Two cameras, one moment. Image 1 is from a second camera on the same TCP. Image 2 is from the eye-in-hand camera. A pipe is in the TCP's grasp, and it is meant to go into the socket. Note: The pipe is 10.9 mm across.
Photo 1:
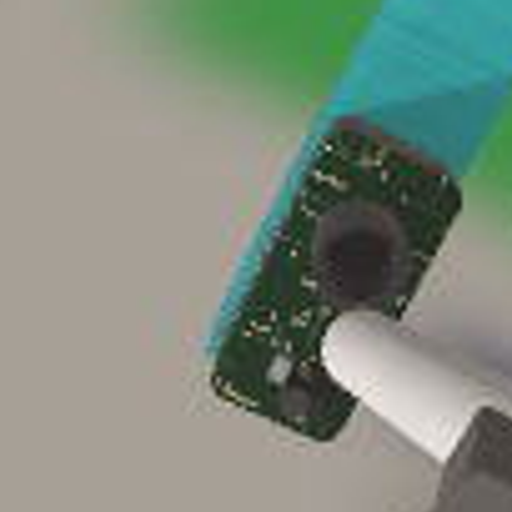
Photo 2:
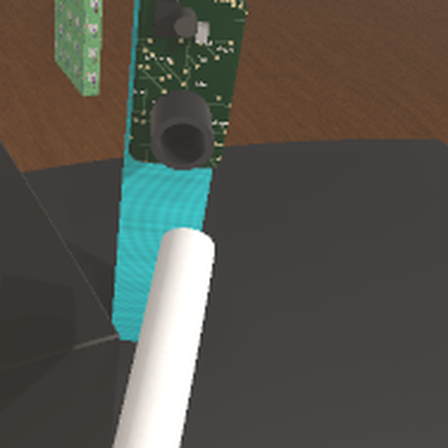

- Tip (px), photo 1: (361, 349)
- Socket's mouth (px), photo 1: (359, 265)
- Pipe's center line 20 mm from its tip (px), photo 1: (402, 375)
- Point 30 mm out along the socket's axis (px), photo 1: (363, 314)
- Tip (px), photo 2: (188, 246)
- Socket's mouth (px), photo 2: (182, 144)
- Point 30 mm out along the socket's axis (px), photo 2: (185, 211)
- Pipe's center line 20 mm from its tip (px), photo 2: (171, 329)
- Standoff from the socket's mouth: 43.7 mm
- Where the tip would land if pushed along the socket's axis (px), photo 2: (183, 140)
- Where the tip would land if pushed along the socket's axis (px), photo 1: (356, 271)
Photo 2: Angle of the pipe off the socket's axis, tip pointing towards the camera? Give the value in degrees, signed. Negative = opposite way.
11
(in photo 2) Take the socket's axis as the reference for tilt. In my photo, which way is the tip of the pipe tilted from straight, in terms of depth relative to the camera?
Toward the camera
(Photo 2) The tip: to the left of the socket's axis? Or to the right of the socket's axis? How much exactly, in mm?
0.2 mm right
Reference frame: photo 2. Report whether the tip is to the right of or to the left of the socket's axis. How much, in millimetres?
0.2 mm right
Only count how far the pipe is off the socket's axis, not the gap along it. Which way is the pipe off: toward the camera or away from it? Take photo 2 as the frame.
Toward the camera, 1.2 mm.
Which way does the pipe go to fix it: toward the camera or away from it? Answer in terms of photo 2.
Away from the camera, 1.2 mm.
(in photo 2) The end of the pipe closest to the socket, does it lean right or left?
It leans right.
